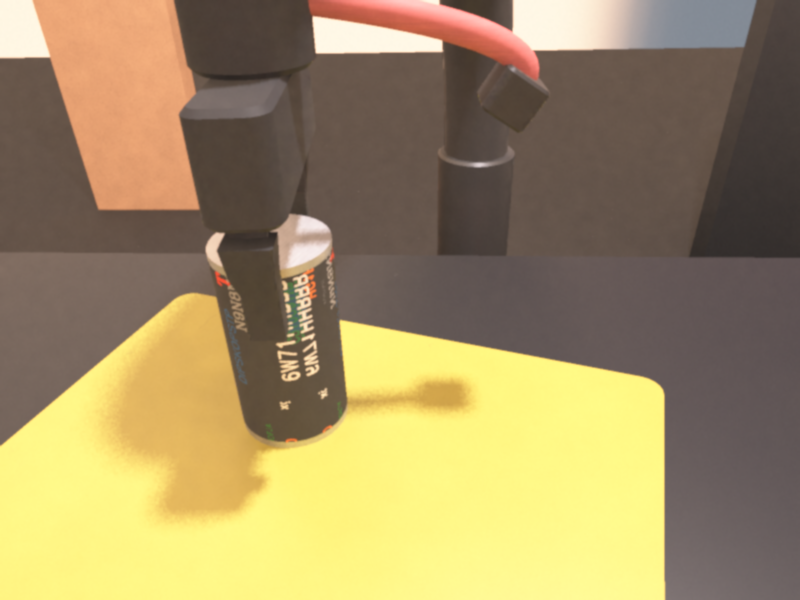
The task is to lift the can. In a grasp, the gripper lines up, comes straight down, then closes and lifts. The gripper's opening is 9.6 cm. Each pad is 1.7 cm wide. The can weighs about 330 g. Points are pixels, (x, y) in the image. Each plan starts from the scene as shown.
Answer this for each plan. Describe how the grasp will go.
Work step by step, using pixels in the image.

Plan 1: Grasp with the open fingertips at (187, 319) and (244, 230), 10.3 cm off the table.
Way in: clear.
The fingers overlap it by 1.9 cm from their tips.
They meet a corner or a slope.
That's too steep for friction to hold.
Answer: It slips out as the fingers close.

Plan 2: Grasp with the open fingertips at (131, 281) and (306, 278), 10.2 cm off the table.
Way in: a finger hits the can at (305, 238).
Answer: A finger hits the can on the way in.

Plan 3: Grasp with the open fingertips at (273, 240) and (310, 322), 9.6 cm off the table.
Way in: clear.
The fingers overlap it by 2.6 cm from their tips.
Width at the pads: 6.6 cm
Once gripped, the pads press on it head-on.
Weight: about 330 g
Center of mass: (284, 332), 0.9 cm horizontally from the middle of where it's gripped
The pads can hold that.
Answer: It's held firmly, and lifts cleanly.

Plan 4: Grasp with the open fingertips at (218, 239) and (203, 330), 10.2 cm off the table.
Way in: clear.
The fingers overlap it by 2.0 cm from their tips.
They meet a corner or a slope.
That's too steep for friction to hold.
Answer: It slips out as the fingers close.

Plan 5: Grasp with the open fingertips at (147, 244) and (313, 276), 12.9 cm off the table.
Way in: clear.
Between the pads: nothing. They close 0.7 cm short of it.
Answer: The fingers miss it, and close on air.
